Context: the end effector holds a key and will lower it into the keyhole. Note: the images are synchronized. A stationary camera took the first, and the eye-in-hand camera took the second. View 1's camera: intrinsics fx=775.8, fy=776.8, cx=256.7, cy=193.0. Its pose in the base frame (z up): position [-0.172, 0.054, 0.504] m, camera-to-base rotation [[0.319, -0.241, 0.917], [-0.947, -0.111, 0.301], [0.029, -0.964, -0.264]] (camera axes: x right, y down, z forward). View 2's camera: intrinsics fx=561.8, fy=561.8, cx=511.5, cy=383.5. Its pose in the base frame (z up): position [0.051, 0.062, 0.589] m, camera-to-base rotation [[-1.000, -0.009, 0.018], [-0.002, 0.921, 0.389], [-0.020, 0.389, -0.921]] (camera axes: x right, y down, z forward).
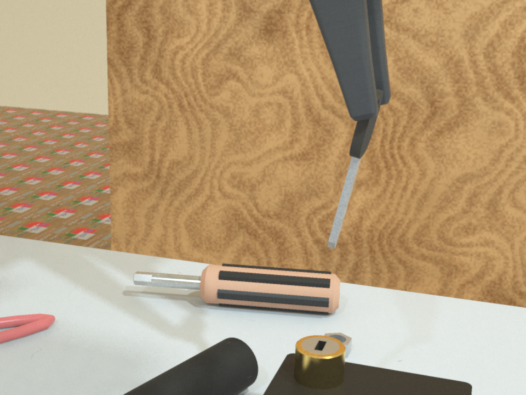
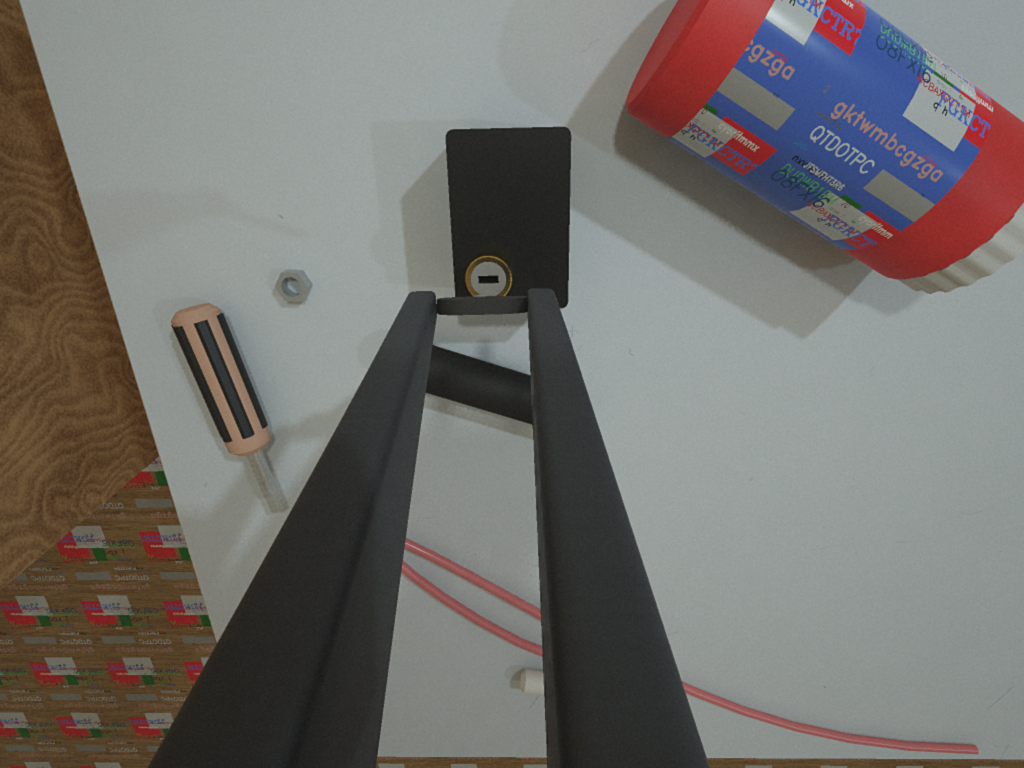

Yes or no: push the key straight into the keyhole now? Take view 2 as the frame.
No. Swing the key's rear end 3° to the left and 12° toward the bottom of the picture, pivoting on its tip. Move the key 1 mm to the left and 2 mm toward the bottom of the picture. Then guide it straight in.
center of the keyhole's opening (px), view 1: (320, 345)
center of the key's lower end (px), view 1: (331, 246)
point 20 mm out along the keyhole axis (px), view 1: (323, 290)
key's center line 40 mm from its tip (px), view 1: (364, 131)
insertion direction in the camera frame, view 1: [-0.03, 0.96, 0.26]
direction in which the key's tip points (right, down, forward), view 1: [-0.21, 0.90, 0.37]
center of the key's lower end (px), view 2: (485, 298)
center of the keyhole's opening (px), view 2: (488, 279)
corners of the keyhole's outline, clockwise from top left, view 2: (478, 275), (498, 275), (498, 283), (478, 283)
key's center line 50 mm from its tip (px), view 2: (482, 306)
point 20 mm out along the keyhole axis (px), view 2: (484, 292)
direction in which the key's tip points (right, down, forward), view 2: [-0.03, -0.18, 0.98]
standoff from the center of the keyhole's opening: 36 mm
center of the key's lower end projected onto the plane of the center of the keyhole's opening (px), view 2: (491, 273)
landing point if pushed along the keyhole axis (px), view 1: (325, 348)

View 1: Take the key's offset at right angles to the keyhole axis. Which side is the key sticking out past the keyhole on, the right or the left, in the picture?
right

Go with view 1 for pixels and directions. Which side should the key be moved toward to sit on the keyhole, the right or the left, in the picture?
left
